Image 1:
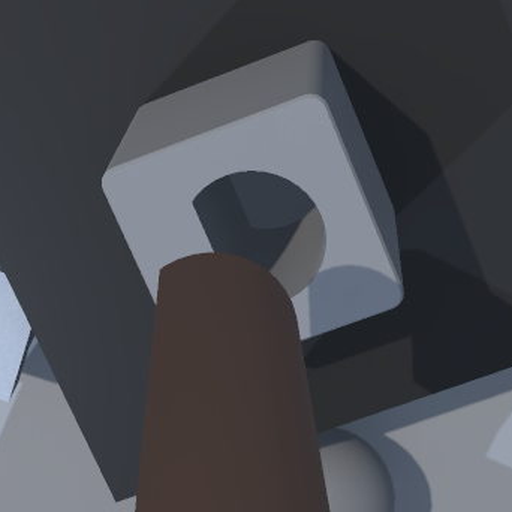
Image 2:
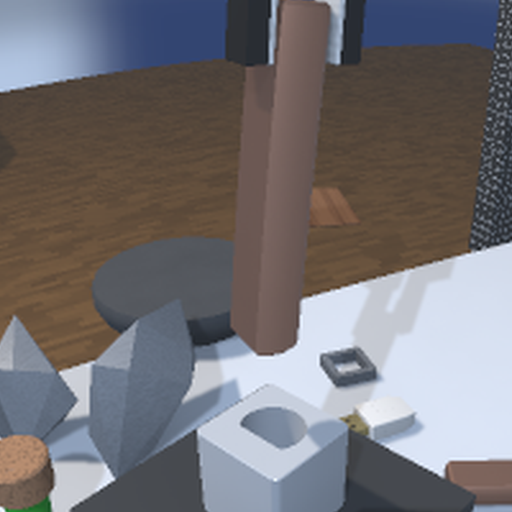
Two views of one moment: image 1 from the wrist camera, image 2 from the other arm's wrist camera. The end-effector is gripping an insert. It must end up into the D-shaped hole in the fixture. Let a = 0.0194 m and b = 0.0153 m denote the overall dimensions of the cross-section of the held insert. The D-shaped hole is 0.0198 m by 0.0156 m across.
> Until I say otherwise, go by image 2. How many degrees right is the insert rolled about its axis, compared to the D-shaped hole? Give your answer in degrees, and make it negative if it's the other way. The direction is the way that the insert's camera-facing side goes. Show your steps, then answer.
Across its leading end, its midline runs from (239, 344) to (282, 336)
Matched to the D-shaped hole, that would run from (244, 348) to (277, 333)
So it's rolled about 20° left
Final answer: -20
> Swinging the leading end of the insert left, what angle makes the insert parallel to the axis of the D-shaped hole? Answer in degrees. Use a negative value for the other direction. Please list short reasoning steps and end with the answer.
Leading end at (261, 340)
50 mm back along its center line: (274, 155)
If it were straight, that would be at (260, 159)
The difference has a component of 14.3 px right
At about 4.24 px/mm, that's 14.3 / 4.24 = 3.4 mm
Its rear end leans asin(3.4 / 50) = 4° that way, so its leading end points left
Final answer: -4
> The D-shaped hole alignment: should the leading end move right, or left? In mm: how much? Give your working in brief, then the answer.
Leading end at (261, 340), D-shaped hole at (273, 427)
Gap along the axis ≈ 30.0 mm
Pushed straight in, it lands at (262, 428)
Its miss has a component of 10.3 px left
Scale that way ≈ 3.45 px/mm
Offset = 10.3 / 3.45 = 3.0 mm
Final answer: 3.0 mm right
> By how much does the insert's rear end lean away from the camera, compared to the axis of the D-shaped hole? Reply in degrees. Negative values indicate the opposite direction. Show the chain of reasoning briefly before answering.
Leading end at (261, 340)
50 mm back along its center line: (274, 155)
If it were straight, that would be at (260, 159)
The difference has a component of 5.3 px farther from the camera
At about 1.29 px/mm, that's 5.3 / 1.29 = 4.1 mm
Its rear end leans asin(4.1 / 50) = 5° that way, so its leading end points closer to the camera
Final answer: +5
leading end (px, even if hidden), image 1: (212, 330)
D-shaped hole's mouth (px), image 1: (253, 239)
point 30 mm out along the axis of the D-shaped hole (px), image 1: (237, 338)
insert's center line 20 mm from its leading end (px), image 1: (212, 409)
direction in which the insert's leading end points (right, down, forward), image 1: [-0.06, -0.21, 0.98]
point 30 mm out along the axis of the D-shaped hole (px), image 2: (272, 339)
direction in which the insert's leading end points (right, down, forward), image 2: [-0.11, 0.87, 0.49]
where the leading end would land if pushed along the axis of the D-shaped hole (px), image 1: (232, 233)
